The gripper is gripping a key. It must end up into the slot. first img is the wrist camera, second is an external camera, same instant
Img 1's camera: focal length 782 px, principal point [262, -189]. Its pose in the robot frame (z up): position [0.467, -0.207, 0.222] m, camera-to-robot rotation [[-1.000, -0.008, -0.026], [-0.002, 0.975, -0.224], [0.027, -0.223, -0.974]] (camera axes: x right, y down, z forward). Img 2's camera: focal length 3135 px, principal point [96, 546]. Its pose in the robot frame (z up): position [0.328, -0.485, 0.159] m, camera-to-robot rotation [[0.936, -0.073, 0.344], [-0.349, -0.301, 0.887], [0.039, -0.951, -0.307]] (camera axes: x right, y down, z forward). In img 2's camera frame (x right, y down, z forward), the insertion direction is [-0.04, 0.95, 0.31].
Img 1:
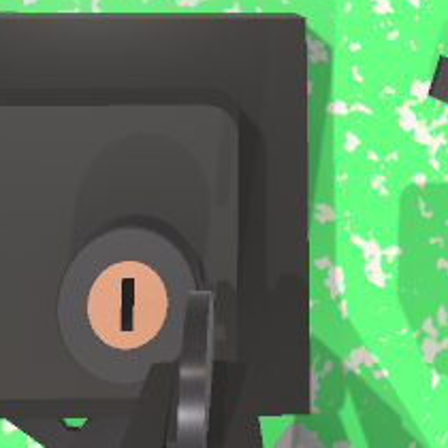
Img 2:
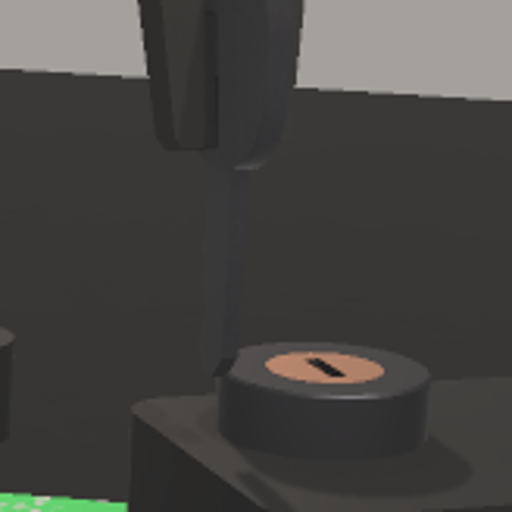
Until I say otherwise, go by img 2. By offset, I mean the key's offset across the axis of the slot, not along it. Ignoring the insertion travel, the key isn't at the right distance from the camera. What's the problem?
It's too close to the camera.

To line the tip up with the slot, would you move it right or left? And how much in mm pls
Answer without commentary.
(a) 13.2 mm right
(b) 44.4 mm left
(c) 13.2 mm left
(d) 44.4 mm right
a
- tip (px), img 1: [208, 302]
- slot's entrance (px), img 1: [127, 304]
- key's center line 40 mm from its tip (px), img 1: [195, 421]
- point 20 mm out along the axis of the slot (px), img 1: [109, 354]
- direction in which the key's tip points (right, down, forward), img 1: [-0.03, 0.22, 0.97]
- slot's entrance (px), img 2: [324, 367]
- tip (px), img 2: [215, 373]
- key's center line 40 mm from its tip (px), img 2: [232, 37]
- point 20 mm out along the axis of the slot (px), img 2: [335, 204]
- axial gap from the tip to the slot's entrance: 0.2 mm
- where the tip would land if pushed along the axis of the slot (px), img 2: [215, 374]
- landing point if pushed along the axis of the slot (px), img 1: [208, 302]

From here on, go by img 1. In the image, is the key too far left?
No

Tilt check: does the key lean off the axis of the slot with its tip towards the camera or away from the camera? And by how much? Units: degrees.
0.0°

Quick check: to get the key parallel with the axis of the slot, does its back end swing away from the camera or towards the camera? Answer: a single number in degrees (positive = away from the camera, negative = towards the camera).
0.0
